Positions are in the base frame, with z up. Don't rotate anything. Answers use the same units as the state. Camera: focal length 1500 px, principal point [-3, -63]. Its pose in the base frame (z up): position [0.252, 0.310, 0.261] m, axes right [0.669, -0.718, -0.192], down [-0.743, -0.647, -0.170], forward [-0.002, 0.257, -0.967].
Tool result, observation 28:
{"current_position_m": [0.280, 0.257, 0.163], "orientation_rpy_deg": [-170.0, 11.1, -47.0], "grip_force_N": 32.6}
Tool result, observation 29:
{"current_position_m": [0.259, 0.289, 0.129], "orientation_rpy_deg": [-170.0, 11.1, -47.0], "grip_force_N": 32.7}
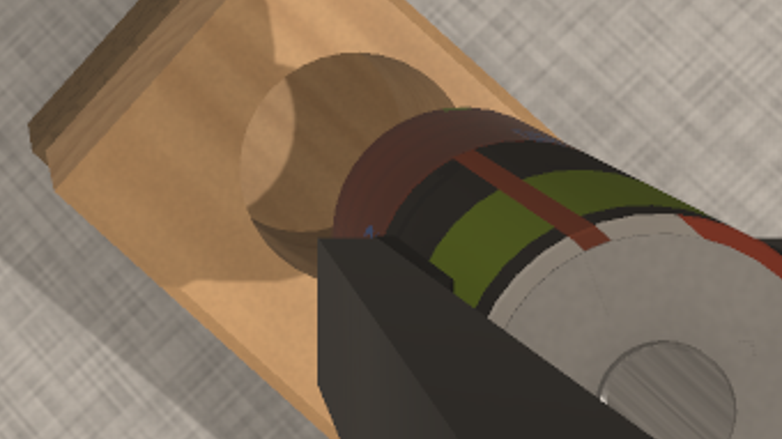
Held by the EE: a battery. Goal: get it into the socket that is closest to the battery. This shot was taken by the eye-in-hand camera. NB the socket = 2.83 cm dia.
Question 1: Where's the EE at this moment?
[0.259, 0.289, 0.129]
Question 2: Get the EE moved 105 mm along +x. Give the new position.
[0.364, 0.289, 0.129]
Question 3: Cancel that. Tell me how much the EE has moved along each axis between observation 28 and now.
[-0.021, 0.032, -0.034]
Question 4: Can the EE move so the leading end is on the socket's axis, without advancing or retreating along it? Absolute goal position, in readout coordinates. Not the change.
[0.258, 0.293, 0.130]
